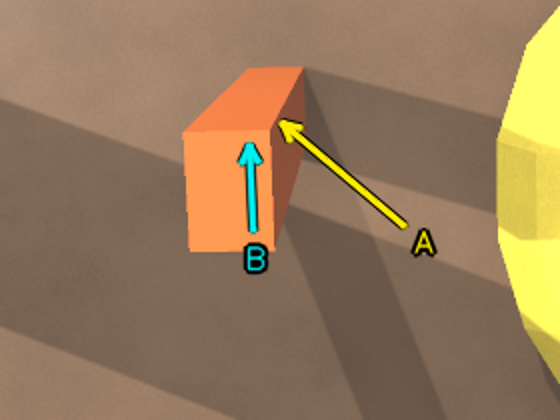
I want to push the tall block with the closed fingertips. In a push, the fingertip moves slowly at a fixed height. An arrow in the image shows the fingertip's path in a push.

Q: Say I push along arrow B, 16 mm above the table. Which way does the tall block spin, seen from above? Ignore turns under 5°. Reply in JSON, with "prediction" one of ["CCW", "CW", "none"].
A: {"prediction": "CW"}
